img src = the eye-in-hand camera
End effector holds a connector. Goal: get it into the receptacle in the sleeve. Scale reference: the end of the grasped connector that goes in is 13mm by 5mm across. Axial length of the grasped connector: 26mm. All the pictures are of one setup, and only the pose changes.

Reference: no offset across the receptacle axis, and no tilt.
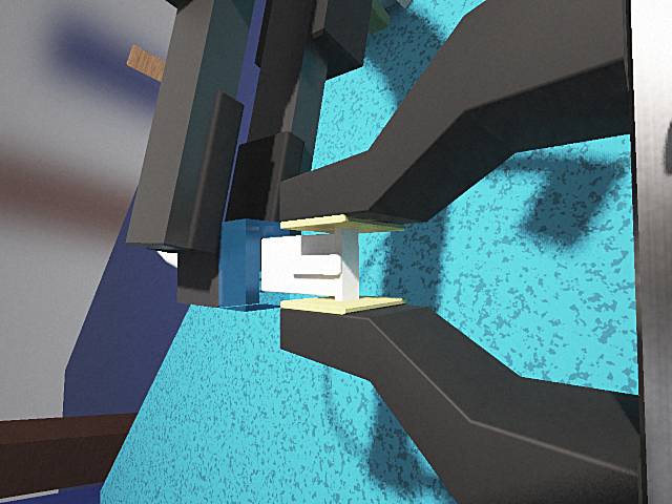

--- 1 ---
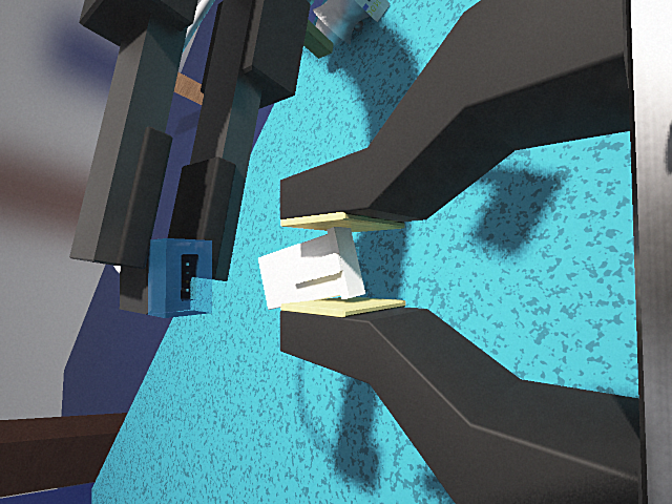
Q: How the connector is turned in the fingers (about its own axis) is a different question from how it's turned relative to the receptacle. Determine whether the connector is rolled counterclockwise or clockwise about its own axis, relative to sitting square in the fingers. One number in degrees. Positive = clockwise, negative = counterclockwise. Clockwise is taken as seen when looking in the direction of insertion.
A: -5
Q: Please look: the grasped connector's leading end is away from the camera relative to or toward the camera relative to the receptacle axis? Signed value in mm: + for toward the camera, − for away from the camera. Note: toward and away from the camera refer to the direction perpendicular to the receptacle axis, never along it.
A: -6
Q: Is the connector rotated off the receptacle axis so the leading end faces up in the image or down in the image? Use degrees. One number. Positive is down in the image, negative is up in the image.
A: 11
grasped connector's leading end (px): (270, 282)
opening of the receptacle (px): (190, 277)
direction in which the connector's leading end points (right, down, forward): [-0.74, 0.22, 0.63]

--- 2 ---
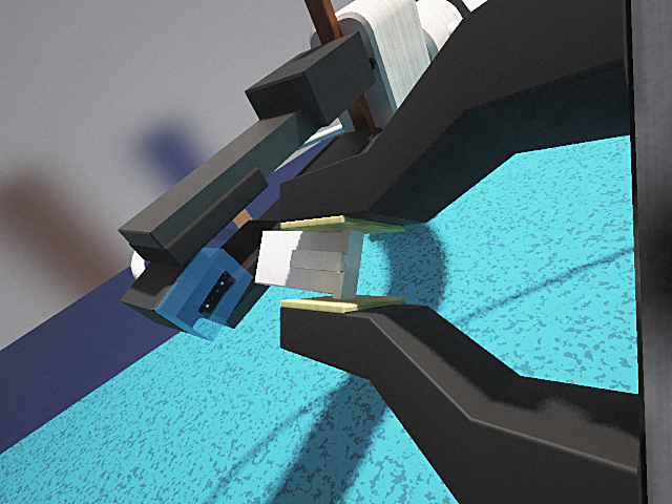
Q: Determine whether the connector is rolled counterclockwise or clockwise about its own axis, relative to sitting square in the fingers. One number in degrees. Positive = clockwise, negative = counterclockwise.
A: 9
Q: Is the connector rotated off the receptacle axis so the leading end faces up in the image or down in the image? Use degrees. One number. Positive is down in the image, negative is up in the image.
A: 0
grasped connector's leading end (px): (265, 258)
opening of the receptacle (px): (218, 295)
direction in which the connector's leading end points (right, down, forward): [-0.80, -0.05, 0.59]

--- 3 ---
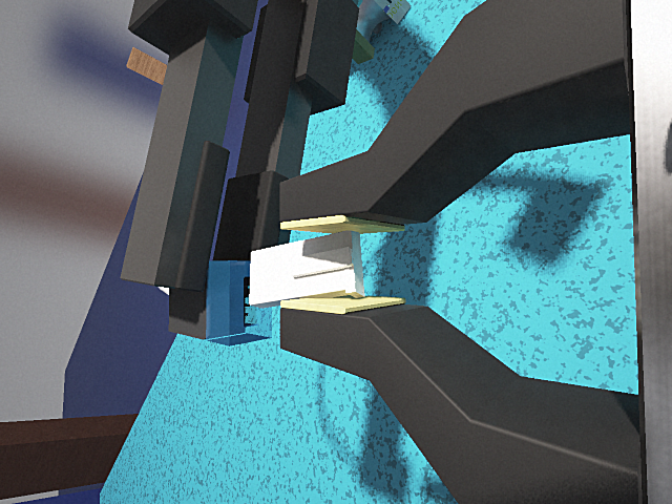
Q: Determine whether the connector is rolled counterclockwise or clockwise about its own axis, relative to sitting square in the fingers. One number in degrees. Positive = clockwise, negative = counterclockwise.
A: 16
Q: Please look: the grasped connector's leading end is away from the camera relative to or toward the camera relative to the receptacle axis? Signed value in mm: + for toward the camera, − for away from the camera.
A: 8
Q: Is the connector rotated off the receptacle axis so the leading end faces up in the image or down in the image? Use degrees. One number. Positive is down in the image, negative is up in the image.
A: 12
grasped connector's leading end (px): (255, 280)
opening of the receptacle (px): (252, 301)
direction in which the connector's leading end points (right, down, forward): [-0.91, 0.19, 0.37]

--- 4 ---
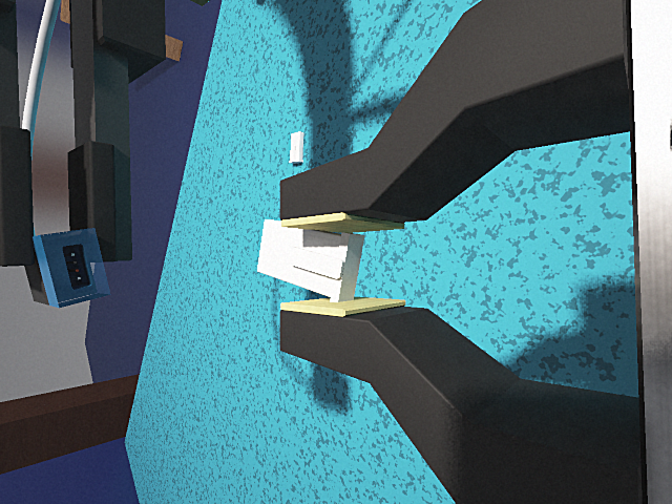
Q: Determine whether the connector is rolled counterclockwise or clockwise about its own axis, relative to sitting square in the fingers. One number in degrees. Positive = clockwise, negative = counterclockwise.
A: 0
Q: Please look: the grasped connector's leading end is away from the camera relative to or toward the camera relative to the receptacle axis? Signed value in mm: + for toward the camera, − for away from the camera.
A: -24
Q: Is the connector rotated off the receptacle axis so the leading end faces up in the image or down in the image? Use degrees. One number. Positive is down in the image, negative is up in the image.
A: -13
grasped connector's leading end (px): (267, 245)
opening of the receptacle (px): (77, 266)
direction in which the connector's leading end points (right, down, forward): [-0.77, -0.20, 0.60]

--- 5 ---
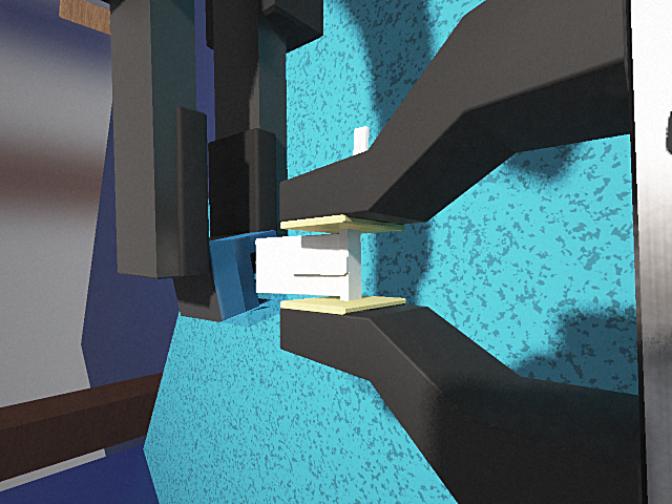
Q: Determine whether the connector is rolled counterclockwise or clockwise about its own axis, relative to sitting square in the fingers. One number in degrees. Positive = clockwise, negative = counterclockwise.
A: 0
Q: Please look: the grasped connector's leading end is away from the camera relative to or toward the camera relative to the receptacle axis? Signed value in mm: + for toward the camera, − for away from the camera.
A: 3
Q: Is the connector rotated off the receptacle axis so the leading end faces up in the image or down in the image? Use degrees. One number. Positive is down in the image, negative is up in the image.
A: 0
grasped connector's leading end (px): (262, 265)
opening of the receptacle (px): (262, 276)
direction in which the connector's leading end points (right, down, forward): [-0.84, 0.03, 0.54]

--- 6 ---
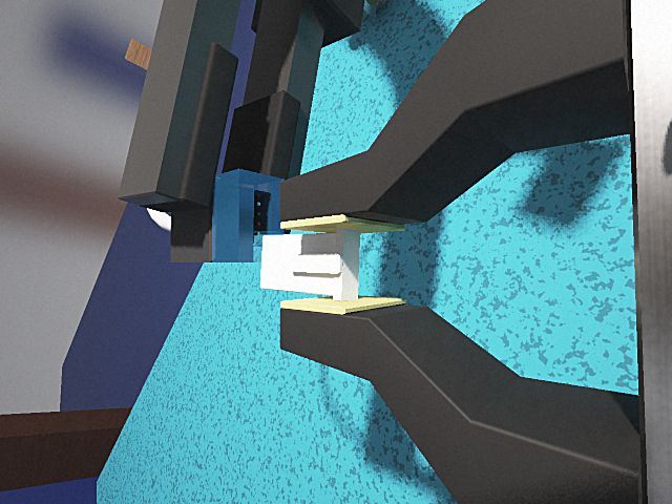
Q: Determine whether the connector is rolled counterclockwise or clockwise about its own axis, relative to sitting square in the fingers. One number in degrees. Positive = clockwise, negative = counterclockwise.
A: 3
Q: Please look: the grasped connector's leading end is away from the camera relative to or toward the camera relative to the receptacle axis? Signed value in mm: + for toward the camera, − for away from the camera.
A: -1
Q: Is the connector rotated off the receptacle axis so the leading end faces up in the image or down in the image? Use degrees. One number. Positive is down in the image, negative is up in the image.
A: -1
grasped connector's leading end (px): (268, 262)
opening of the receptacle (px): (262, 218)
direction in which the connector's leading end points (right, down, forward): [-0.77, 0.00, 0.64]

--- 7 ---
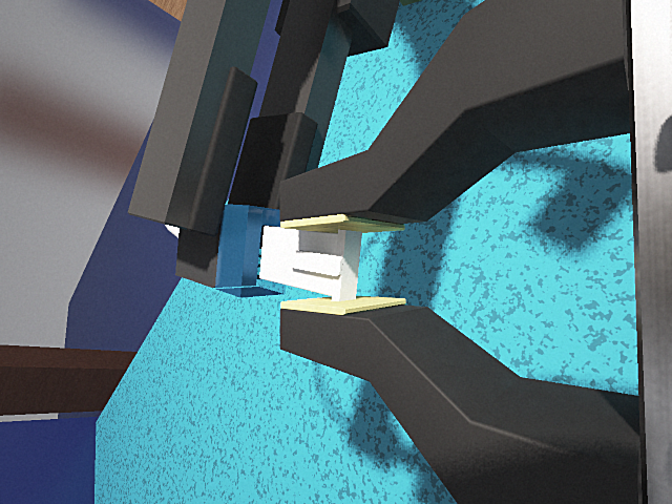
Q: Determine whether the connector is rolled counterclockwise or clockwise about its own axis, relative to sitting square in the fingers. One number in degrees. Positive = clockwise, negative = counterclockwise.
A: 0
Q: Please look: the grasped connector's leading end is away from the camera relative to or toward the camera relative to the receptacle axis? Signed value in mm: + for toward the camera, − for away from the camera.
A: 0
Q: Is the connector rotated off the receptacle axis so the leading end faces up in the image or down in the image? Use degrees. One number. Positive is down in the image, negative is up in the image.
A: 1
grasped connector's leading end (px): (269, 252)
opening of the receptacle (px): (268, 252)
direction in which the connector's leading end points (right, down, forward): [-0.76, -0.11, 0.64]
